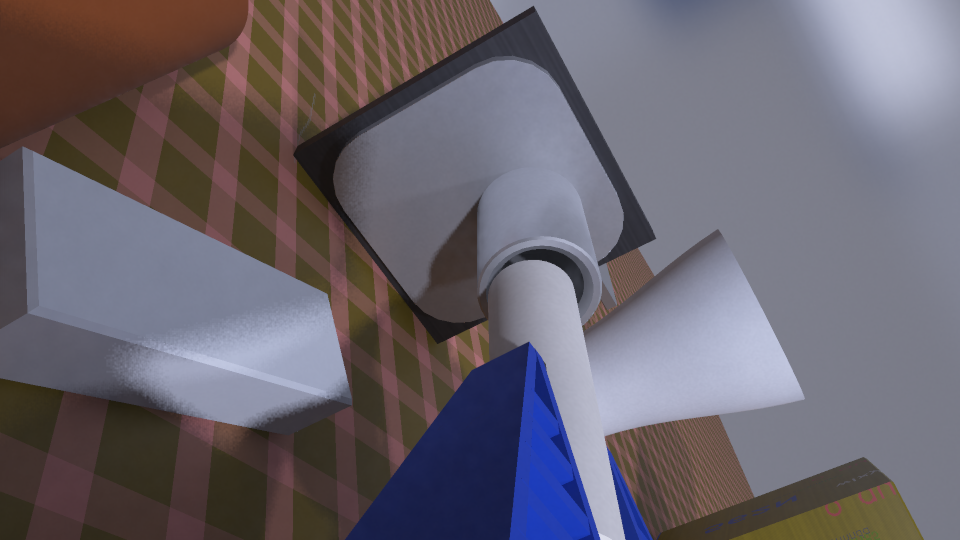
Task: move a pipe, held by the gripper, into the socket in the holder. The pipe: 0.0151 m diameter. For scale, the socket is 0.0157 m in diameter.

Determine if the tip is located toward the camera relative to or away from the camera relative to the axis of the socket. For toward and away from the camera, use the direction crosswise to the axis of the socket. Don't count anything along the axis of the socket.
away

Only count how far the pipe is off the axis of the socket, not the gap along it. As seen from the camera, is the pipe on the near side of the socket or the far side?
far
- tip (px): (531, 297)
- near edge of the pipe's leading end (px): (526, 260)
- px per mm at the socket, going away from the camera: 4.8
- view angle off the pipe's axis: 33°
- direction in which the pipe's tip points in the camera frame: [0.00, -0.52, 0.86]

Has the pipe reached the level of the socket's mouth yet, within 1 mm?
yes
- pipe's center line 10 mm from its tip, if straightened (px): (535, 331)
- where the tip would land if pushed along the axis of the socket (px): (531, 296)
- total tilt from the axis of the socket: 0°
